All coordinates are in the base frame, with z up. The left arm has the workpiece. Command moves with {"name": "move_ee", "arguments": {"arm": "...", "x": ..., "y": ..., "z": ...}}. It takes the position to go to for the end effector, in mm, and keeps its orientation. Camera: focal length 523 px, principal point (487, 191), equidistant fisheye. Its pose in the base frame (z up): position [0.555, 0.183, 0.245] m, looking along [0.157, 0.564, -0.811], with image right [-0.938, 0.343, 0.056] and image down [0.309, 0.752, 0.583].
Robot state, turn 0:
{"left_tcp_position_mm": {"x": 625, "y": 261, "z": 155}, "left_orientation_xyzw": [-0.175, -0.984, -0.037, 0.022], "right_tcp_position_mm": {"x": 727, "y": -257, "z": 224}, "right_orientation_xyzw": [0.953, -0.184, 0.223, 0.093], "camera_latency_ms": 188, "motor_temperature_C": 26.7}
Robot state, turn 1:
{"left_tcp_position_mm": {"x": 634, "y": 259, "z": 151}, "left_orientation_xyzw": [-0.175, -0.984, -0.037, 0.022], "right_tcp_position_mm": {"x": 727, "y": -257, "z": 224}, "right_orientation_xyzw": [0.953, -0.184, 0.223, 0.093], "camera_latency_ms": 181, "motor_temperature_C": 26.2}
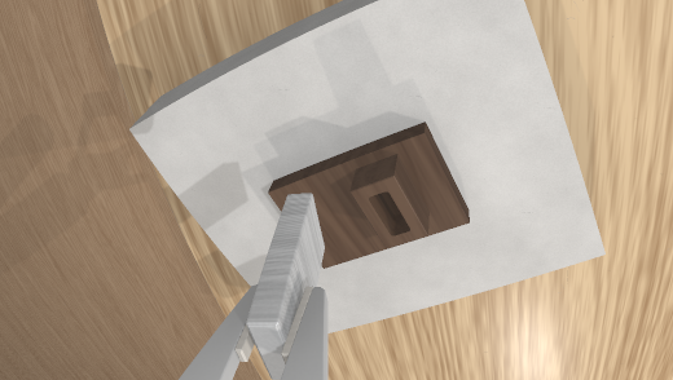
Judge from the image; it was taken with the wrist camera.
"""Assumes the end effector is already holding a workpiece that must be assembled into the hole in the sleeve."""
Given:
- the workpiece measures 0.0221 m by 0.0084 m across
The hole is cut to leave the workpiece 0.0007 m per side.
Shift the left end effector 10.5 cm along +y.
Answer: {"name": "move_ee", "arguments": {"arm": "left", "x": 634, "y": 364, "z": 151}}

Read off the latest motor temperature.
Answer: 26.2 C

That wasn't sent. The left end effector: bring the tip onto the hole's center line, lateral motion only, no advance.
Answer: {"name": "move_ee", "arguments": {"arm": "left", "x": 630, "y": 301, "z": 151}}
